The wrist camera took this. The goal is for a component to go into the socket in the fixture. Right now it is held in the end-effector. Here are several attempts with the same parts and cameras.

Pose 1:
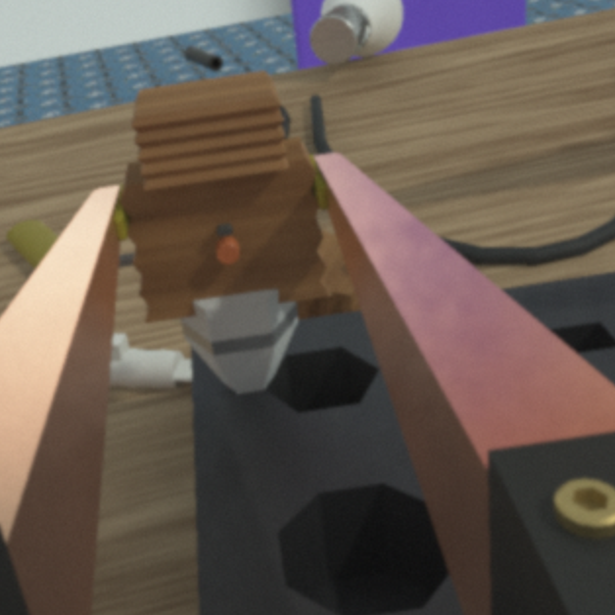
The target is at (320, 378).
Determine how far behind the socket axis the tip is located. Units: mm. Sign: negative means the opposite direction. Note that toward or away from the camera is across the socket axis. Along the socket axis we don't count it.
+2.8
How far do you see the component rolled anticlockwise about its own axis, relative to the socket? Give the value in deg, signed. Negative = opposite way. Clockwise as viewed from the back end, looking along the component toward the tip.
0
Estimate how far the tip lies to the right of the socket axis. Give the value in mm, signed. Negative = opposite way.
-14.7
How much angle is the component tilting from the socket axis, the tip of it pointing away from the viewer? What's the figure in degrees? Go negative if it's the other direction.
0

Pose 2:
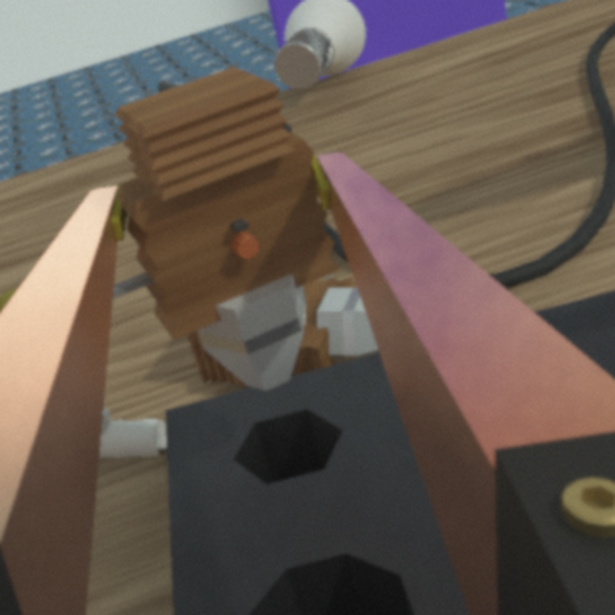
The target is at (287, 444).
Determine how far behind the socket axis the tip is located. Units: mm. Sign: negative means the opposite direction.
+2.5
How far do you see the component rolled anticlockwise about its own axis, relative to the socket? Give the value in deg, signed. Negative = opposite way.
+16
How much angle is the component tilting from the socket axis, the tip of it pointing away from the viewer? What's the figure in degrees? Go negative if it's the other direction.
0

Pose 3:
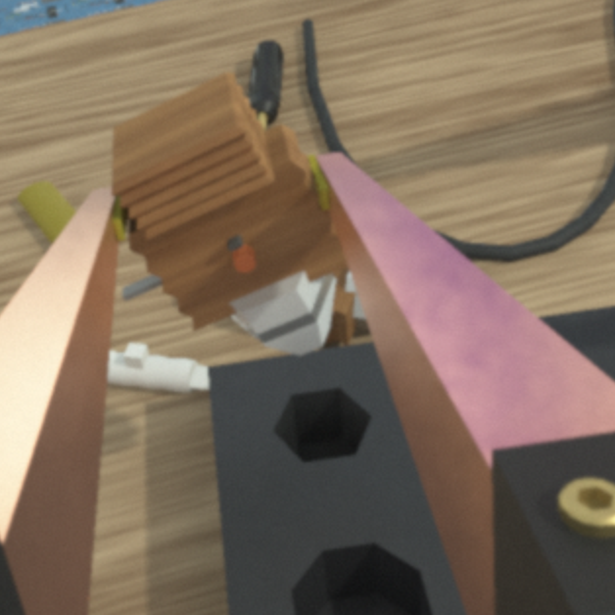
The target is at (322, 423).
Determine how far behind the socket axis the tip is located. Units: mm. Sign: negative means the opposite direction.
-1.4
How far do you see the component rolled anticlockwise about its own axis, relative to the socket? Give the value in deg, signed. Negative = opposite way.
0
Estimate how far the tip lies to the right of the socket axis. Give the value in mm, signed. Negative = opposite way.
-1.4
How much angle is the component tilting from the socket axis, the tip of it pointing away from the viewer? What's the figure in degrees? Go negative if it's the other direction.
+4

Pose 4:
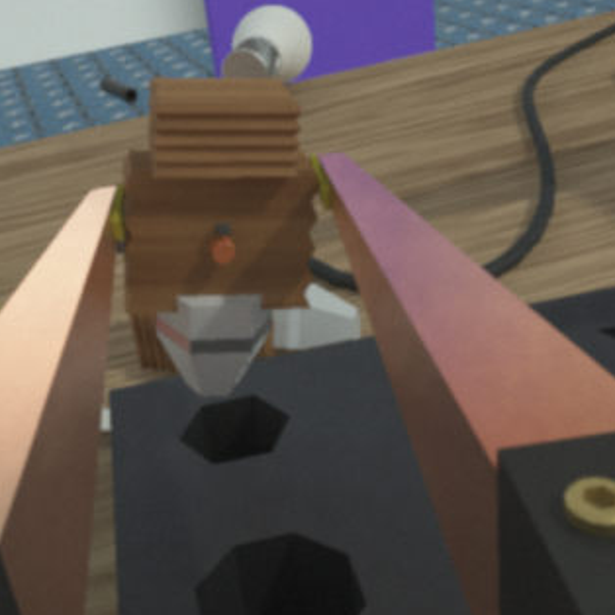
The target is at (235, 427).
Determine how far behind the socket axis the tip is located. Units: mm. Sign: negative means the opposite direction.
-0.2
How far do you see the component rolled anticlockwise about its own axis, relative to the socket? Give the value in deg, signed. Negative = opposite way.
-1
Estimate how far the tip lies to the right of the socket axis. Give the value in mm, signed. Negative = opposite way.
-3.0
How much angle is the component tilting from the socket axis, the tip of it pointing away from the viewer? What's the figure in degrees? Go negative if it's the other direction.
-1

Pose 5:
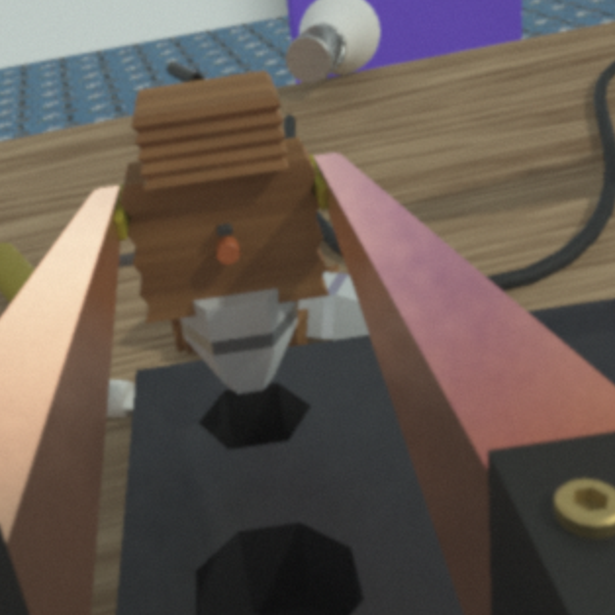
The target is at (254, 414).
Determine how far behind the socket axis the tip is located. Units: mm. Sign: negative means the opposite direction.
0.0
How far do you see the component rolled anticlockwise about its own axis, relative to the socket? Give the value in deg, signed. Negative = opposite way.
0
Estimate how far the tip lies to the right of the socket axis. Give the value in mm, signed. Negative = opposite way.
0.0
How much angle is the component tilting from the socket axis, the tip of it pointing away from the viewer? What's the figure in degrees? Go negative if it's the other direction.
0

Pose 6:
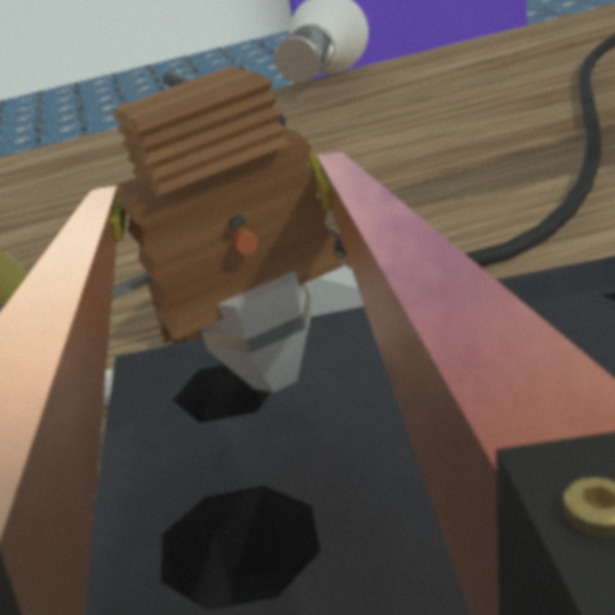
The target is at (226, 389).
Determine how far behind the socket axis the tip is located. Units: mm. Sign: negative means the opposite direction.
-9.8
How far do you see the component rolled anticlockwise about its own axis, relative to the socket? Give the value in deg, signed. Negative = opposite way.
+17
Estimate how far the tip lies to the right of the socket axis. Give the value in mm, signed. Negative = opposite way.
+11.0
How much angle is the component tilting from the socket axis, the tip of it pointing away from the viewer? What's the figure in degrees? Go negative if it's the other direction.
-2

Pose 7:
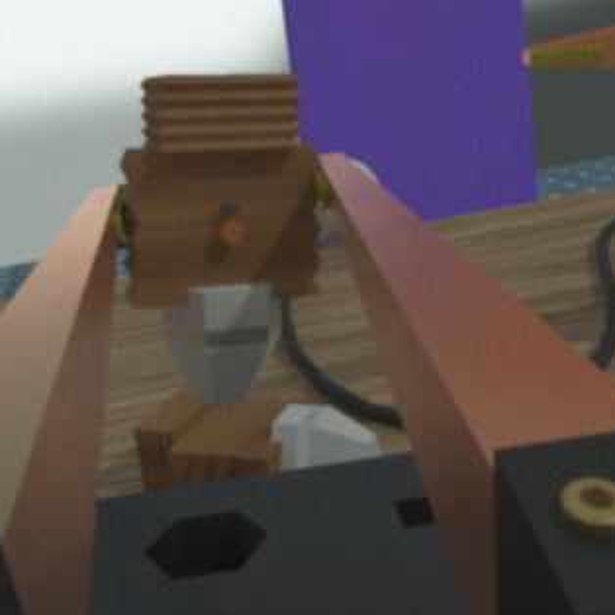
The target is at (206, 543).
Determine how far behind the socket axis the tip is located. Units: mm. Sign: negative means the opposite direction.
+8.9
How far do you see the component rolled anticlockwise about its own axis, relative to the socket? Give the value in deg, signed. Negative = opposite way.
+14
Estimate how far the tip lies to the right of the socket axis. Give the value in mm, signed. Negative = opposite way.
+8.1
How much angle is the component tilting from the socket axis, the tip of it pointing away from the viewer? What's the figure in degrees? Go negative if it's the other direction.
-2

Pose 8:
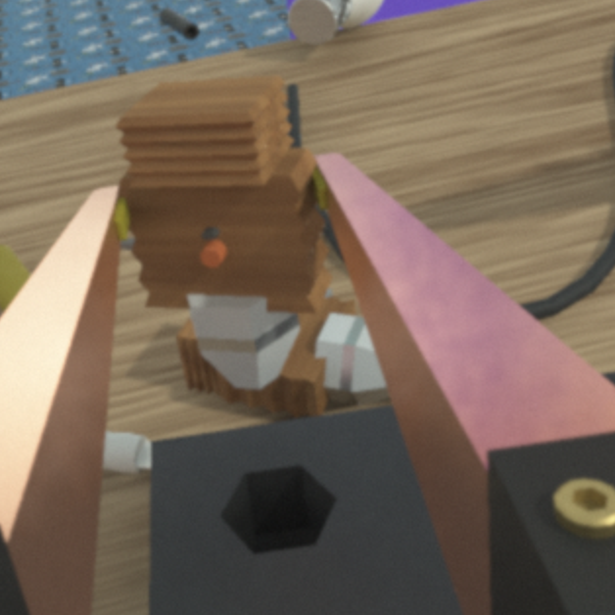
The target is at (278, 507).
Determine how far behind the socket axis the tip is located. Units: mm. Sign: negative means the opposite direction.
+18.1
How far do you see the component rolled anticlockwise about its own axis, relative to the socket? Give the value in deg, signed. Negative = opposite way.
-22
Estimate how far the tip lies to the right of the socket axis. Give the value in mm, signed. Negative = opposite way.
-0.8
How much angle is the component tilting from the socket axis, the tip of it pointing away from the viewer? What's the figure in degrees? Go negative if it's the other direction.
-5
